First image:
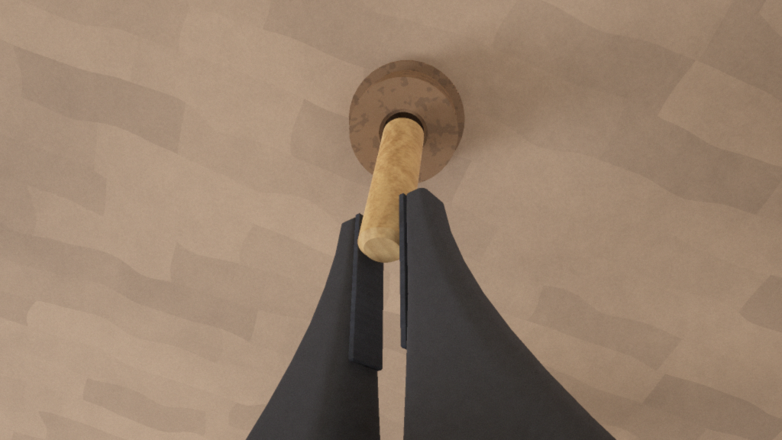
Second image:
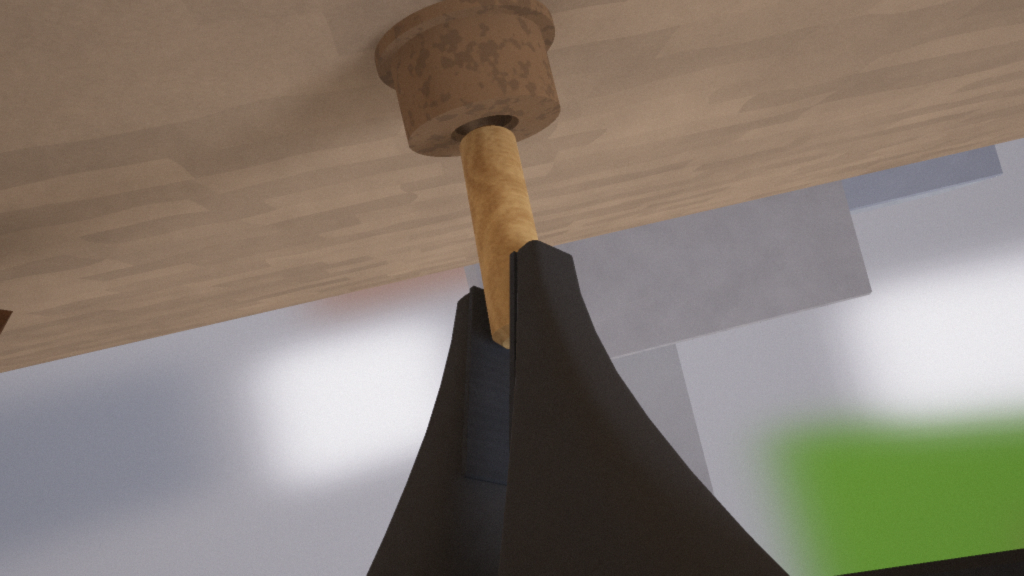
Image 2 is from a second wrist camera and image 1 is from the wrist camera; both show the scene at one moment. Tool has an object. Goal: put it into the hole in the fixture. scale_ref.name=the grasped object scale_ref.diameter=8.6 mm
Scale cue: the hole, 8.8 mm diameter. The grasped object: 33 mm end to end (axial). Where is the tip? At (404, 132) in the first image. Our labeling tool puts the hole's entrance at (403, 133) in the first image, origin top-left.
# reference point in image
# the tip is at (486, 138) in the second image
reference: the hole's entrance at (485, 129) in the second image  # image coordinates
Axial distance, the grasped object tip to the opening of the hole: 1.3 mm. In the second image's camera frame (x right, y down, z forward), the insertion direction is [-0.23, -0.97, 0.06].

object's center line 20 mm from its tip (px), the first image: (392, 196)
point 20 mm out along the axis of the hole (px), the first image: (396, 160)
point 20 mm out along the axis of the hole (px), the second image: (516, 258)
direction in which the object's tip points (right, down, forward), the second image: [-0.17, -0.89, 0.42]
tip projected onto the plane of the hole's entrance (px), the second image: (484, 130)
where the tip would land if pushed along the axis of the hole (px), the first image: (404, 130)
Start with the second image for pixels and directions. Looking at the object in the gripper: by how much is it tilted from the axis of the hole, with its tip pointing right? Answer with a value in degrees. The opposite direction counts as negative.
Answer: 2
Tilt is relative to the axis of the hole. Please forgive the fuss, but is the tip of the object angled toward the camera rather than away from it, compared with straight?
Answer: No
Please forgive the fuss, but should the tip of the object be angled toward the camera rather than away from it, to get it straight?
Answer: Yes
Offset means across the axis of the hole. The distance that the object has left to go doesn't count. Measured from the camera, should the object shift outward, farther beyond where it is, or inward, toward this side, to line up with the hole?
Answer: Inward
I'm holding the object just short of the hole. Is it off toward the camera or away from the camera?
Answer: It's off away from the camera.
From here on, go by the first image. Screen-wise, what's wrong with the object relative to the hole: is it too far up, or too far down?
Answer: It's too far up on the screen.
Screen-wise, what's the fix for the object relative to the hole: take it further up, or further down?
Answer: Take it further down on the screen.
